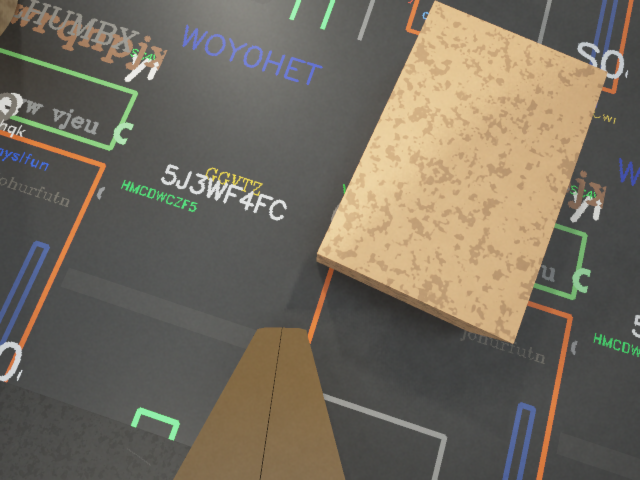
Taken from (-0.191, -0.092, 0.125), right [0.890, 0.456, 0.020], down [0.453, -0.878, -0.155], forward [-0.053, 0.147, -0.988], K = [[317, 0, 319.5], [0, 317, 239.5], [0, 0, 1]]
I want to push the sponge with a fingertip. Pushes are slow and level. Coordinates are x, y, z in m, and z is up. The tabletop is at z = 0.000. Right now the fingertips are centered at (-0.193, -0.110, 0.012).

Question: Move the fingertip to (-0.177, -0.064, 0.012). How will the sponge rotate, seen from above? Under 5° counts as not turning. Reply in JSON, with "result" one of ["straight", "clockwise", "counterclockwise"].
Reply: {"result": "straight"}

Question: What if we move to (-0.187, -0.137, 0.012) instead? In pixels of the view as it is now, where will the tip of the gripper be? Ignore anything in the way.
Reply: (263, 420)

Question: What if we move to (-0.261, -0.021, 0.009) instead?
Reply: (241, 52)

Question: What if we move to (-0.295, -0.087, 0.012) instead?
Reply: (71, 148)

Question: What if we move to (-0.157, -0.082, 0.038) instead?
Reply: (444, 317)

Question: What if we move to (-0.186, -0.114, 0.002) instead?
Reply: (299, 351)
